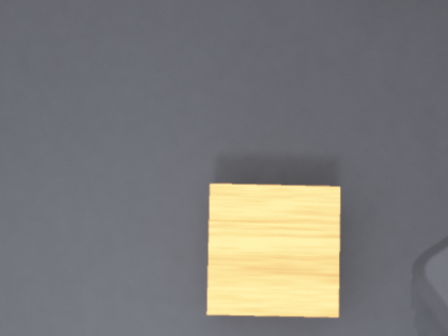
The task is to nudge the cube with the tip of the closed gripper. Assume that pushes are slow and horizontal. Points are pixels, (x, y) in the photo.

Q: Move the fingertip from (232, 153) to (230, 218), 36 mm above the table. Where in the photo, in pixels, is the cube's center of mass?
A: (270, 253)

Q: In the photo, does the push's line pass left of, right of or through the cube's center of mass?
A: Left of it

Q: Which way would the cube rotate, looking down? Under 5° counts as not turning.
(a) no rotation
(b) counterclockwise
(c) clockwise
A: b
